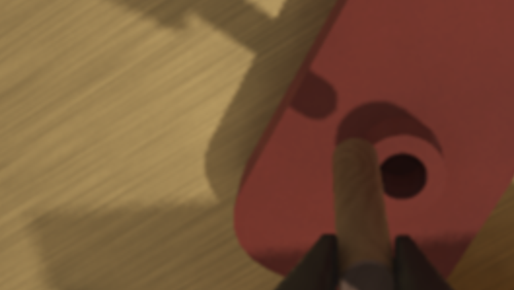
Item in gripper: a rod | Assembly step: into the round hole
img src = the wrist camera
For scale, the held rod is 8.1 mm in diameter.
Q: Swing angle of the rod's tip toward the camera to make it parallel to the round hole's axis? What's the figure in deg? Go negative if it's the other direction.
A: -4
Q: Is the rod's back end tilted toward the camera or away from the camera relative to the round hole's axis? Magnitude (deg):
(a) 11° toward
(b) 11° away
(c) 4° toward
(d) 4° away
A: d
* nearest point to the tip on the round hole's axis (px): [404, 190]
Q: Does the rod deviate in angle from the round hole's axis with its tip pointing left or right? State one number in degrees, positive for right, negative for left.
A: -1
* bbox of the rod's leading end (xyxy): [331, 137, 377, 178]
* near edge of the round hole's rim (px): [400, 153]
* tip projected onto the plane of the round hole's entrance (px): [354, 145]
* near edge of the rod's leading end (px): [352, 137]
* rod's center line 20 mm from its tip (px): [360, 216]
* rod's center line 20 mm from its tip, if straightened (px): [356, 208]
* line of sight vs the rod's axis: 27°
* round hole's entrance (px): [402, 176]
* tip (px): [354, 157]
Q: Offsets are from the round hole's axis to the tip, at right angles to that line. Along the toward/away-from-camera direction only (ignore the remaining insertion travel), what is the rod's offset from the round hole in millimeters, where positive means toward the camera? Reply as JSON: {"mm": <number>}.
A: {"mm": 7}
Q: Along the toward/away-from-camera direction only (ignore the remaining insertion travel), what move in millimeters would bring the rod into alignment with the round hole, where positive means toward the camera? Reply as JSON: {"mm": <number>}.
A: {"mm": -7}
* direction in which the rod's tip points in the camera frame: [-0.06, -0.41, 0.91]
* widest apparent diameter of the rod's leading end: 46 px
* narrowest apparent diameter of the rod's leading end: 41 px
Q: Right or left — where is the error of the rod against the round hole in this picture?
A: Left
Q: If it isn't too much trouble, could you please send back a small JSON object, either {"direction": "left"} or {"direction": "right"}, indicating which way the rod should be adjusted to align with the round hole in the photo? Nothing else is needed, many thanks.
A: {"direction": "right"}
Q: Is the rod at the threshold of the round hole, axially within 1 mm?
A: no
